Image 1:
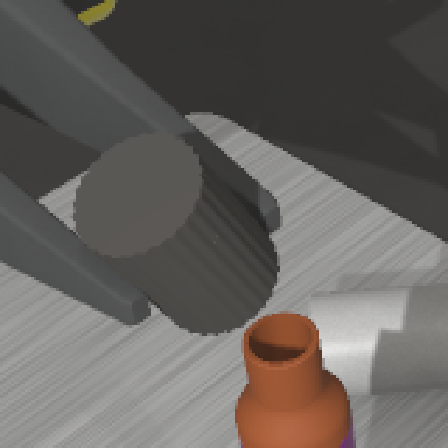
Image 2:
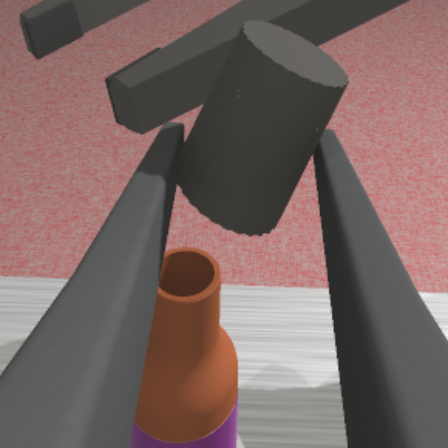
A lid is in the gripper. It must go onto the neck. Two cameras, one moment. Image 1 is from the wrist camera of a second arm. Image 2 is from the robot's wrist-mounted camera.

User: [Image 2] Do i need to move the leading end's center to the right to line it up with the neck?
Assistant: No
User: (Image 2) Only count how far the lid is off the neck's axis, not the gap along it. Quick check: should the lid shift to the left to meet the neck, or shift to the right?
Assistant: It should shift to the left.
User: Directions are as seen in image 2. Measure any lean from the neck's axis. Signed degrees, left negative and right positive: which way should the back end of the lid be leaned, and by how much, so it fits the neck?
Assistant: -24°
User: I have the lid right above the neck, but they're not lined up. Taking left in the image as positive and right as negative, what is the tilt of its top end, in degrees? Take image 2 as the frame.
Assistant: -24°
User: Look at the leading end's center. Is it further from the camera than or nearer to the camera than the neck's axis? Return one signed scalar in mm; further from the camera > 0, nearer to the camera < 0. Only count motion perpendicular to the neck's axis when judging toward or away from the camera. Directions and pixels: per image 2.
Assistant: -2.7
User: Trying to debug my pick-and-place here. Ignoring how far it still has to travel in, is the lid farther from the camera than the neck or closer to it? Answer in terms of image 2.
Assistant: Closer
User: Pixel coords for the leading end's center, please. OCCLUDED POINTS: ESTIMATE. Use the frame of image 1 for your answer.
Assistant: [220, 277]
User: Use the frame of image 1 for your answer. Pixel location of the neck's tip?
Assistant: [280, 338]
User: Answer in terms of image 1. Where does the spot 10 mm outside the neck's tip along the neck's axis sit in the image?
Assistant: [271, 288]
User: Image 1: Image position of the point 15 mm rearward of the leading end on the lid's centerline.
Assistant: [167, 224]
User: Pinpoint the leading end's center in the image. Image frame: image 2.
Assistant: [226, 189]
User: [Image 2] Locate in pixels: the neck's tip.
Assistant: [184, 272]
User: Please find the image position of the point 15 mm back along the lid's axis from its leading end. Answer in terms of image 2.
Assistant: [271, 98]
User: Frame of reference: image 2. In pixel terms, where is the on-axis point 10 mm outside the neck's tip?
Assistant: [186, 209]
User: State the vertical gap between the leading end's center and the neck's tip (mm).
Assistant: 14.9
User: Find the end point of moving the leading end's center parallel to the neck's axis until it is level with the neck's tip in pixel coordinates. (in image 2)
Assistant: [223, 286]
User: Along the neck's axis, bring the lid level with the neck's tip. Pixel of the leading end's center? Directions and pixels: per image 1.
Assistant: [237, 355]
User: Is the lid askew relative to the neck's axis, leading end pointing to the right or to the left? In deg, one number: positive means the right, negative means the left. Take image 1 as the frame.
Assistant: 19
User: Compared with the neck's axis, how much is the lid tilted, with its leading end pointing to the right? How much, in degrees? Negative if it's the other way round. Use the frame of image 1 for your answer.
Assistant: 19
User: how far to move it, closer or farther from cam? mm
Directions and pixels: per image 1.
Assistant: farther, 1.4 mm
